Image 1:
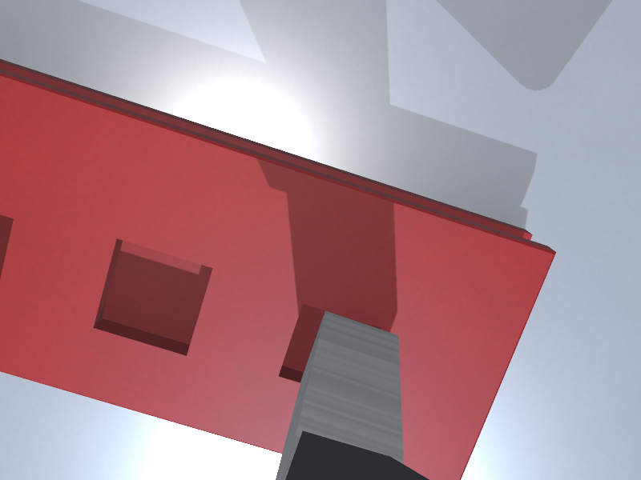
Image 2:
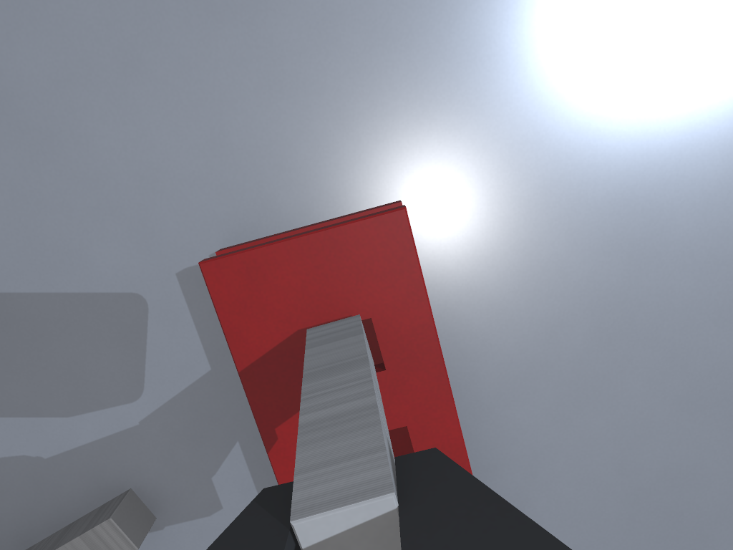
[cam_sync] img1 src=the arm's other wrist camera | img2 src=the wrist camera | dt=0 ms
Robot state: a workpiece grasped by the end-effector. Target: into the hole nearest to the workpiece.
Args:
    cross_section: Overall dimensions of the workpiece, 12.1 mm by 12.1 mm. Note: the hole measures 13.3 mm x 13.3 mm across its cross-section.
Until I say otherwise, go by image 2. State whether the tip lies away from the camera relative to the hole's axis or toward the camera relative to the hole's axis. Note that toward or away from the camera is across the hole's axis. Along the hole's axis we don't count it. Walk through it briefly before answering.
Image 2: tip at (340, 345), hole at (350, 351)
Image 1: tip at (349, 355), hole at (329, 352)
Let g be the gap along the axis, d the offset away from image 2's camera, and s the offset to the right in image 2
s ≈ -2.4 mm
In image 2 it looks -1.2 mm out along the axis: 0.39 g + 0.92 d + 0.03 s = -1.2
In image 1 it looks 0.5 mm out along the axis: 0.39 g - 0.6 d + 0.7 s = 0.5
Solving: g = 2.2 mm, d = -2.2 mm
Answer: toward

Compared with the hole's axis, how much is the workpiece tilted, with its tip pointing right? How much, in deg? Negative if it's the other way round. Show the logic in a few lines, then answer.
Tip at (340, 345)
50 mm back along its center line: (354, 517)
If it were straight, that would be at (319, 500)
The difference has a component of 36.3 px right
At about 8.13 px/mm, that's 36.3 / 8.13 = 4.5 mm
Its tail end leans asin(4.5 / 50) = 5° that way, so its tip points left
Answer: -5

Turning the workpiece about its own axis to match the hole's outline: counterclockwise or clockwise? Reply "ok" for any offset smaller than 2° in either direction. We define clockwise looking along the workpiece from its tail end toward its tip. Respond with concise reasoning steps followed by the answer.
Across its tip, its midline runs from (314, 352) to (366, 337)
Matched to the hole, that would run from (314, 352) to (366, 337)
So it's rolled about 0°
Answer: ok
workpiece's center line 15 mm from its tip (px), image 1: (344, 402)
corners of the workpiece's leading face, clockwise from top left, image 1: (325, 309), (398, 334), (373, 399), (302, 375)
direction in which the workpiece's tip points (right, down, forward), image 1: [0.09, -0.27, 0.96]
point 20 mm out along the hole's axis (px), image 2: (347, 392)
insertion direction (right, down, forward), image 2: [0.00, -0.23, 0.97]
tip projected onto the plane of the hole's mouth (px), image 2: (341, 341)
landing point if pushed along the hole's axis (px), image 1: (349, 349)

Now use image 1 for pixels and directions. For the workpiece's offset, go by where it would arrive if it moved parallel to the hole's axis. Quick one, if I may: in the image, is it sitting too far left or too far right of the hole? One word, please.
right

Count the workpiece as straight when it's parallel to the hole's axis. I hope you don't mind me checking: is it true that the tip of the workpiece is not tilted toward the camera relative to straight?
No

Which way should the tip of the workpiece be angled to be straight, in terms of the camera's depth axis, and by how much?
Away from the camera, 2°
